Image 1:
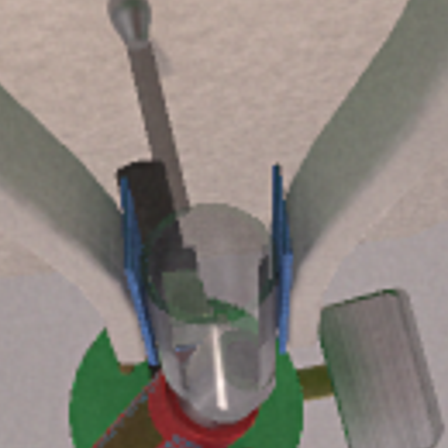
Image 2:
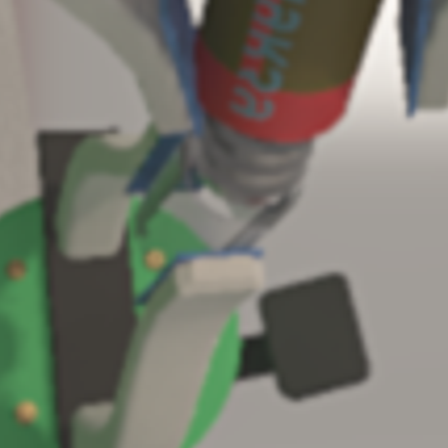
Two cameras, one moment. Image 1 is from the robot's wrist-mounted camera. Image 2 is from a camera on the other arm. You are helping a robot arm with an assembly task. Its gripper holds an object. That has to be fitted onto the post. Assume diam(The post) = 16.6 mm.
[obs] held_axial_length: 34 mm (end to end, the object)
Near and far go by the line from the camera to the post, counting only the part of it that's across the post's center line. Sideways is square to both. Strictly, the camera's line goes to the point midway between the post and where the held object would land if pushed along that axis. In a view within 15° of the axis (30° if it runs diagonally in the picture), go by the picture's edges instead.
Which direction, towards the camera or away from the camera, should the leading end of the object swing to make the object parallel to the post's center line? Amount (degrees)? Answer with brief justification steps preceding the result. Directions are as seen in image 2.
Leading end at [243, 167]
30 mm back along its center line: [194, 223]
If it were straight, that would be at [208, 289]
The difference has a component of 49.5 px away from the camera
At about 4.47 px/mm, that's 49.5 / 4.47 = 11.1 mm
Its rear end leans asin(11.1 / 30) = 22° that way, so its leading end points towards the camera
Answer: 22° away

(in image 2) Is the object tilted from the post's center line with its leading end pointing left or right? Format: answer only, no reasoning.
Right

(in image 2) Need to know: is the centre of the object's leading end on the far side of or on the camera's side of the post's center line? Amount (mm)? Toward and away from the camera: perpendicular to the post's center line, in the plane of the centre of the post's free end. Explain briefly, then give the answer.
Leading end at [243, 167], post at [244, 172]
Gap along the axis ≈ 9.7 mm
Pushed straight on, it lands at [255, 122]
Its miss has a component of 51.2 px away from the camera
Scale that way ≈ 4.79 px/mm
Offset = 51.2 / 4.79 = 10.7 mm
Answer: 10.7 mm to the far side
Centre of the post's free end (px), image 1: [245, 359]
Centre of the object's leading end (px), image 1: [218, 355]
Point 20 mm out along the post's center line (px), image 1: [292, 314]
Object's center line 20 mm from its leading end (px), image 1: [213, 304]
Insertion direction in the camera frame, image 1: [-0.43, 0.40, 0.81]
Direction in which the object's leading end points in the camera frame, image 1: [-0.02, 0.41, 0.91]
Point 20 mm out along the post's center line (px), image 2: [218, 262]
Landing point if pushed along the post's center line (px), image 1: [198, 376]

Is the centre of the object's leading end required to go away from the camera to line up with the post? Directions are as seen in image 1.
Yes

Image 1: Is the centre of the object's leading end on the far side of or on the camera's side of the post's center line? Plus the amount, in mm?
10.0 mm to the camera's side
